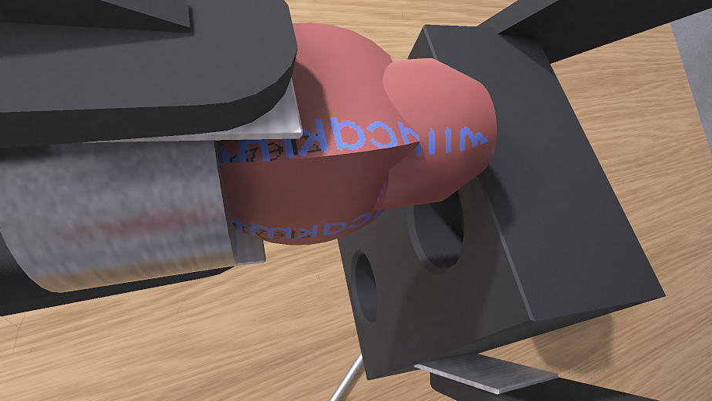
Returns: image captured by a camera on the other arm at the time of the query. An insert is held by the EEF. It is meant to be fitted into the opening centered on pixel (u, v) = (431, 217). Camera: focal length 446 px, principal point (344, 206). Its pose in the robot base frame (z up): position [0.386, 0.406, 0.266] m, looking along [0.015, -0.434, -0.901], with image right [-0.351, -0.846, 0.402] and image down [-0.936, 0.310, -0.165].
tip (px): (471, 127)
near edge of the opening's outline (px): (459, 220)
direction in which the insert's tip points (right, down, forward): [0.97, -0.13, 0.20]
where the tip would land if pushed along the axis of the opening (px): (496, 126)
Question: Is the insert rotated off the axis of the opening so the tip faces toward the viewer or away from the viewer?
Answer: toward
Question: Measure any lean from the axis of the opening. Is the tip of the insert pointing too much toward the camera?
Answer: Yes
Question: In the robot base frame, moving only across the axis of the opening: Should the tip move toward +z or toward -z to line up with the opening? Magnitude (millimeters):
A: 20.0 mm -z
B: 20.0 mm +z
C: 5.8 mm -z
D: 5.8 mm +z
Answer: A
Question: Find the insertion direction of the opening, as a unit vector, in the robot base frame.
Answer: [-0.25, -0.96, 0.13]
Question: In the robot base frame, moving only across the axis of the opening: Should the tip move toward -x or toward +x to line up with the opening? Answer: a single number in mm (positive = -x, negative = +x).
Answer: 9.2
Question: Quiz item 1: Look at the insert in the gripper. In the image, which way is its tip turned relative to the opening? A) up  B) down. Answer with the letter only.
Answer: A
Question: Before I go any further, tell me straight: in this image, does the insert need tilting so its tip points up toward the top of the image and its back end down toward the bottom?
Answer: No
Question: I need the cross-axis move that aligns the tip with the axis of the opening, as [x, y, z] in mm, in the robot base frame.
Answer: [-9.2, -0.3, -20.0]
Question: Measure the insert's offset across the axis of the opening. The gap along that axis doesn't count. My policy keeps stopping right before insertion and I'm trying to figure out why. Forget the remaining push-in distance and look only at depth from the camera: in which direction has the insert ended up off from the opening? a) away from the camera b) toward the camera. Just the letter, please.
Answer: b
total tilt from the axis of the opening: 6°
